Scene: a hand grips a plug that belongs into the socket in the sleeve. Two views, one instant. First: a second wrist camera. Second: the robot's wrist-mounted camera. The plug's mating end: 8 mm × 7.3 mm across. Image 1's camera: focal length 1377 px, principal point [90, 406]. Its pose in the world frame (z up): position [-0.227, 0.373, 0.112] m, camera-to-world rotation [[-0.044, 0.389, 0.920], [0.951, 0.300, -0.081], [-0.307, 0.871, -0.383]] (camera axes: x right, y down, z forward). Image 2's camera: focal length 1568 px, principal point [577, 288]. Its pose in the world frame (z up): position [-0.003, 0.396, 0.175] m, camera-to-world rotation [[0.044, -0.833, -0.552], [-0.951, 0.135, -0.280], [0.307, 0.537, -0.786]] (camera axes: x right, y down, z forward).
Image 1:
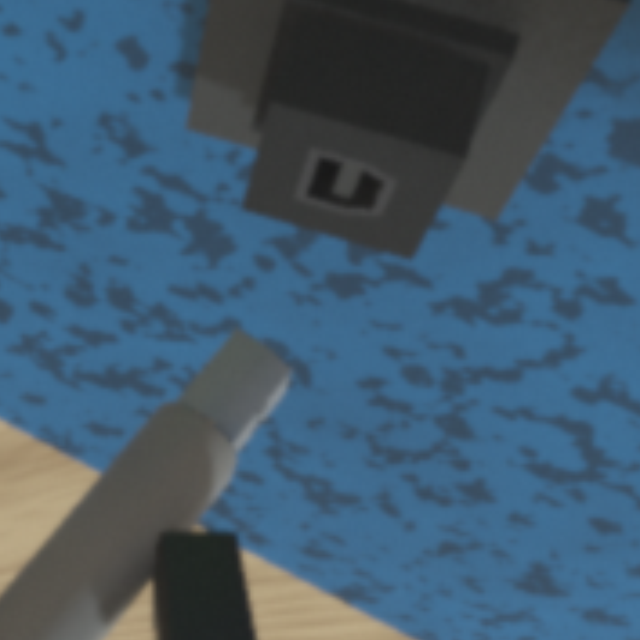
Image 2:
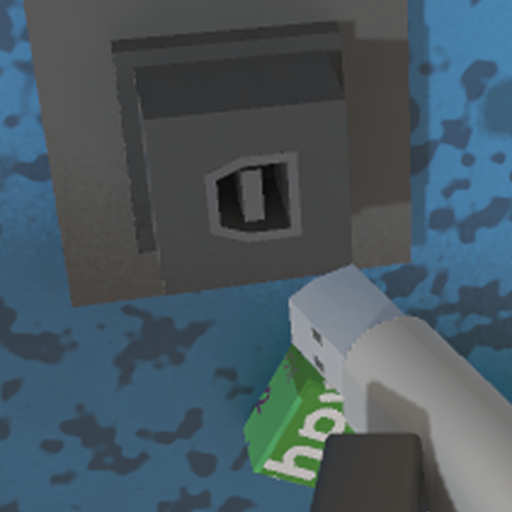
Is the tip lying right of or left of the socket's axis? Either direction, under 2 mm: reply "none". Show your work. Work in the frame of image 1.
Tip at [261, 362], socket at [345, 186]
Gap along the axis ≈ 24.3 mm
Pushed straight in, it lands at [315, 182]
Its miss has a component of 29.5 px left
Scale that way ≈ 8.8 px/mm
Offset = 29.5 / 8.8 = 3.4 mm
Final answer: Left
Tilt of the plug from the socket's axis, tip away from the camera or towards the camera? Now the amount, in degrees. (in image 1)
4° away
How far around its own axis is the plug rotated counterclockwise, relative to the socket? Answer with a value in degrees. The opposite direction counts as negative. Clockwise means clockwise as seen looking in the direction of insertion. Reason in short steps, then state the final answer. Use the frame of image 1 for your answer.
Across its tip, its midline runs from [233, 344] to [289, 381]
Matched to the socket, that would run from [233, 343] to [288, 381]
So it's rolled about 2° counterclockwise
Final answer: 2
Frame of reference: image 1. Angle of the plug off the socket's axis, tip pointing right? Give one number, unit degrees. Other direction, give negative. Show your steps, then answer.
Tip at [261, 362]
30 mm back along its center line: [93, 567]
If it were straight, that would be at [183, 619]
The difference has a component of 99.7 px left
At about 10.03 px/mm, that's 99.7 / 10.03 = 9.9 mm
Its rear end leans asin(9.9 / 30) = 19° that way, so its tip points right
Final answer: 19
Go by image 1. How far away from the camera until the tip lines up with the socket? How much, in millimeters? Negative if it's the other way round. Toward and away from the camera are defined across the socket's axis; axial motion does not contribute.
-0.8
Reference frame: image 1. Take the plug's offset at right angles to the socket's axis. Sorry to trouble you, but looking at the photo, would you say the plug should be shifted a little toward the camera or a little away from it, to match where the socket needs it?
toward
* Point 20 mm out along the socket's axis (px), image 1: [302, 334]
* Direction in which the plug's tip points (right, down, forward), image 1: [0.60, -0.70, 0.38]
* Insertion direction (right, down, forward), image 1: [0.31, -0.87, 0.38]
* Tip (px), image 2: [321, 307]
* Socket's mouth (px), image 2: [253, 199]
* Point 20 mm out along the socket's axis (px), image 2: [282, 296]
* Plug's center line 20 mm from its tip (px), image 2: [431, 419]
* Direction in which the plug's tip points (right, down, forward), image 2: [-0.60, -0.51, 0.61]
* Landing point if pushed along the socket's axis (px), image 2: [283, 188]
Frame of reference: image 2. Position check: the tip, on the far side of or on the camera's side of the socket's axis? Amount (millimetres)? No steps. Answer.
0.3 mm to the camera's side
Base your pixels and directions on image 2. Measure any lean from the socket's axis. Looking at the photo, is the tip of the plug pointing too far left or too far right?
It's pointing too far left.
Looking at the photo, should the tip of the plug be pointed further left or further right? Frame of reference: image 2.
It should be pointed further right.
